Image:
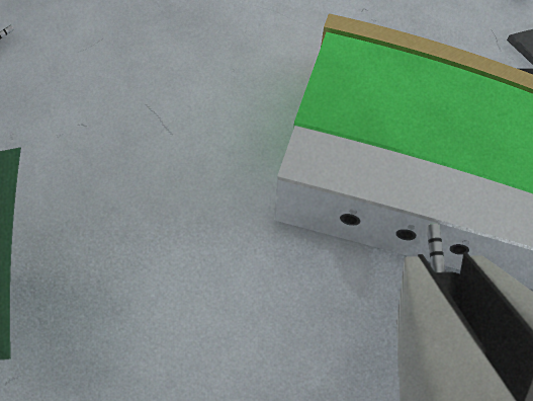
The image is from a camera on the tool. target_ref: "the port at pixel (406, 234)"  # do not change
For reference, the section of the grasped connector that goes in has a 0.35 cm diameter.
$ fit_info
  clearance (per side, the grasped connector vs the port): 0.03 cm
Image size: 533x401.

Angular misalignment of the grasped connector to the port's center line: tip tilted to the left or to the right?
Left
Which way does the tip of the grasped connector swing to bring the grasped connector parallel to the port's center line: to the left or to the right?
Right
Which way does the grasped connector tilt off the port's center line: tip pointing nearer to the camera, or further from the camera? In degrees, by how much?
Nearer, 11 degrees
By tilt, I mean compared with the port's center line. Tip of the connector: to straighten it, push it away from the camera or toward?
Away
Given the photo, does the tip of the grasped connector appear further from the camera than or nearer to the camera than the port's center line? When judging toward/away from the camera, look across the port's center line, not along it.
Nearer
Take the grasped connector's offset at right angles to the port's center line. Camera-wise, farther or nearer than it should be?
Nearer
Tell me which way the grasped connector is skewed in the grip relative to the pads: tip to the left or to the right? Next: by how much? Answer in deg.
0 degrees
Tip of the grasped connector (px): [432, 224]
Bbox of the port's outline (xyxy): [399, 231, 413, 238]
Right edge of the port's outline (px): [413, 235]
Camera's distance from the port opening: 12.8 cm
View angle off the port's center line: 59 degrees
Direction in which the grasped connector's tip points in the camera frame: [0.00, -0.93, 0.37]
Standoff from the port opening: 3 mm
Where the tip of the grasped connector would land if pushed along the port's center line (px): [434, 213]
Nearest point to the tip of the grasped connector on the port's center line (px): [404, 245]
